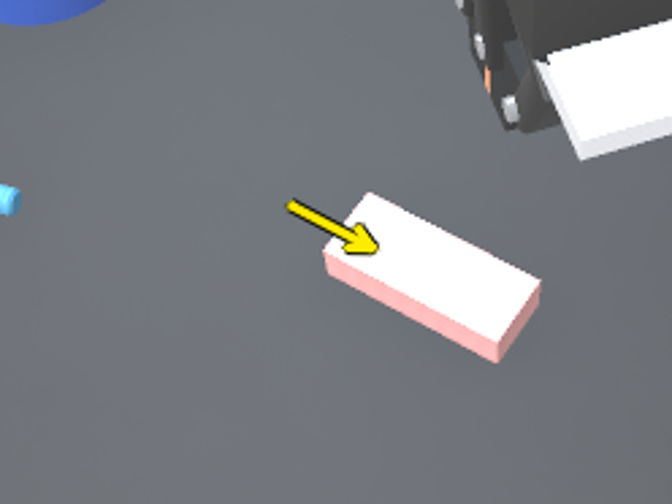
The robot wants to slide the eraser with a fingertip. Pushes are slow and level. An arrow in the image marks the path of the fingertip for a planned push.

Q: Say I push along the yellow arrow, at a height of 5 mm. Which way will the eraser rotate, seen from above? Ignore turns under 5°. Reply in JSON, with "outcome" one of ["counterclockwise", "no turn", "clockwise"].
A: {"outcome": "no turn"}
